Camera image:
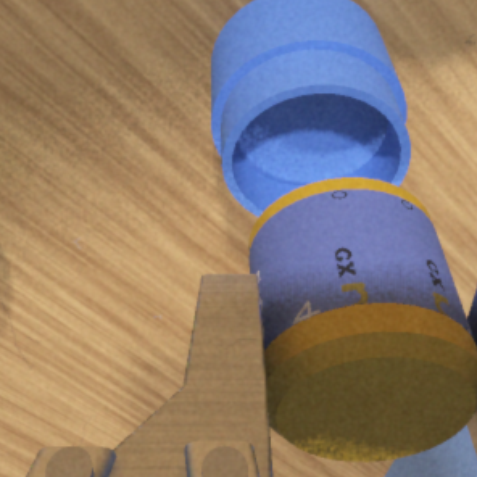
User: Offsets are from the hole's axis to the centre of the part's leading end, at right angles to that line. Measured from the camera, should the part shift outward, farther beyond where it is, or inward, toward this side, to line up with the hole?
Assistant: Outward
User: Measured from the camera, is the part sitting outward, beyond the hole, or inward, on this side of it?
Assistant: Inward
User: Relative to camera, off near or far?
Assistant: Near
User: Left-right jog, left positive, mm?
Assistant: 1.3 mm
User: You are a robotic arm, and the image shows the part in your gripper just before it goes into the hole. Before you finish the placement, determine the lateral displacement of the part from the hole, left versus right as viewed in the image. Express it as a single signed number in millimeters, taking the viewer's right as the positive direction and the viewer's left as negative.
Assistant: +1.3 mm
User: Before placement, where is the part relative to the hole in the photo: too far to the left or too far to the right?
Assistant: It's too far to the right.
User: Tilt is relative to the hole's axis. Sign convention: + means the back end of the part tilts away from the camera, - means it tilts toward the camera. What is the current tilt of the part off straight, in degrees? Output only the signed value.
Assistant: +2
